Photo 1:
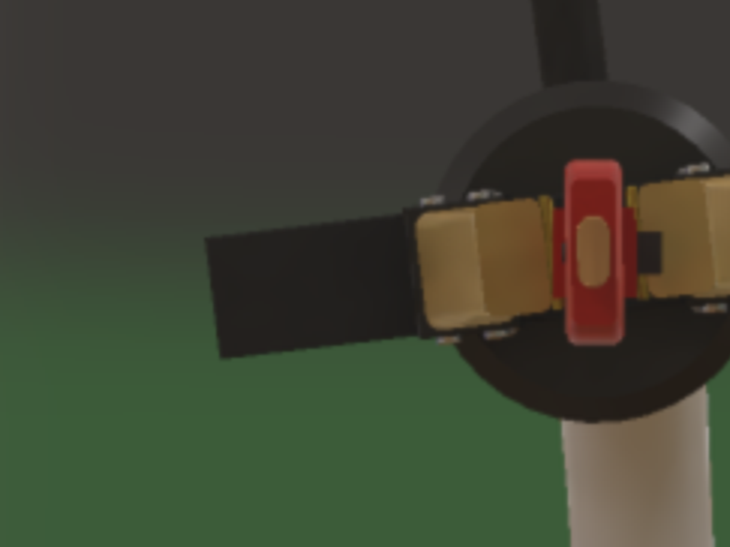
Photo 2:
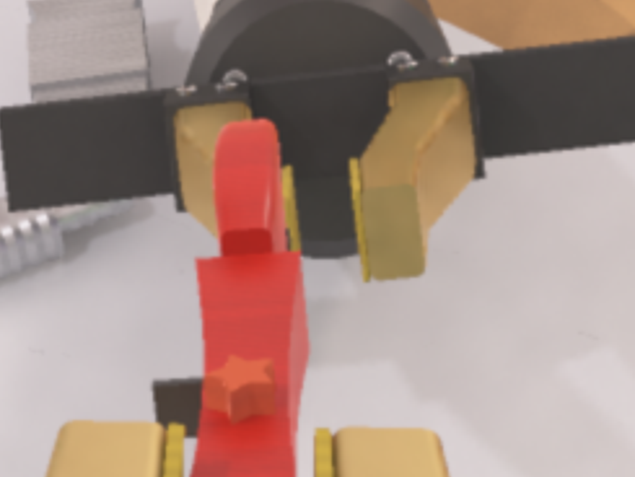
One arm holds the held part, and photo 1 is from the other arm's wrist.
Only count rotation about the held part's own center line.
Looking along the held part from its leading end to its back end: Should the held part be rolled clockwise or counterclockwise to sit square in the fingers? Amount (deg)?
counterclockwise, 6°
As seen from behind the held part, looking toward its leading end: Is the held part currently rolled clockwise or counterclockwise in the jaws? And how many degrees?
counterclockwise, 6°
